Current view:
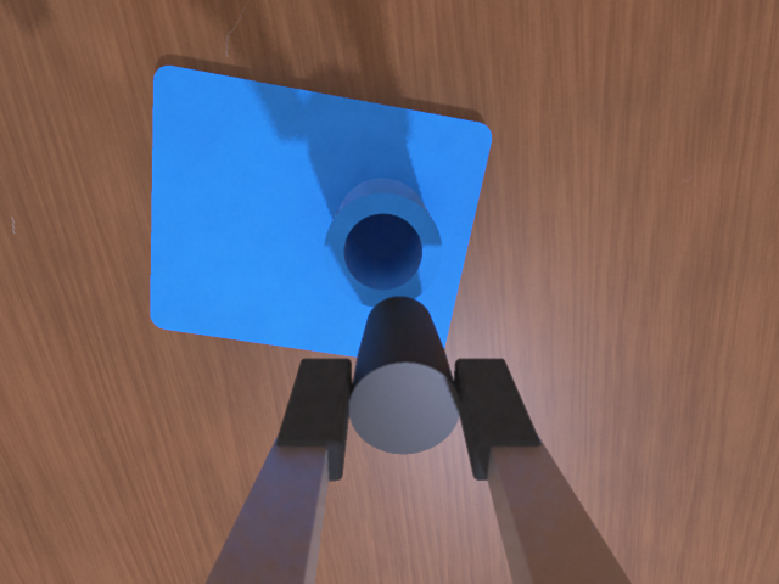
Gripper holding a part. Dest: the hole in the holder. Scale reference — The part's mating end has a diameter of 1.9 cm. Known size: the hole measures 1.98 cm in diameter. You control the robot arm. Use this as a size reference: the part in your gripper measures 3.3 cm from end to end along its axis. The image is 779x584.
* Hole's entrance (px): [383, 252]
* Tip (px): [399, 326]
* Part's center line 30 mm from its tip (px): [403, 401]
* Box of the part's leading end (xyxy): [366, 296, 432, 355]
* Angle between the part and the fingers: 0°
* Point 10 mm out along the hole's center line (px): [383, 263]
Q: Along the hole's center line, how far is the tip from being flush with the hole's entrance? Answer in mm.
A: Hard to tell when looking along the axis: about 1 to 14 mm. A look from the side would help.
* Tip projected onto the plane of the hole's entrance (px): [397, 312]
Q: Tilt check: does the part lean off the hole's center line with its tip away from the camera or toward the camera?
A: Toward
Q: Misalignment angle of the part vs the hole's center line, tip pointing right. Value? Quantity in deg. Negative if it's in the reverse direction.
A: +1
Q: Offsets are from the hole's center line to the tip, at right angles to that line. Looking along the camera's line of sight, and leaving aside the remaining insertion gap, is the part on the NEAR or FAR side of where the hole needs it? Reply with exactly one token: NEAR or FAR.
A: FAR
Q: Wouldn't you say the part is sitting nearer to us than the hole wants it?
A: No
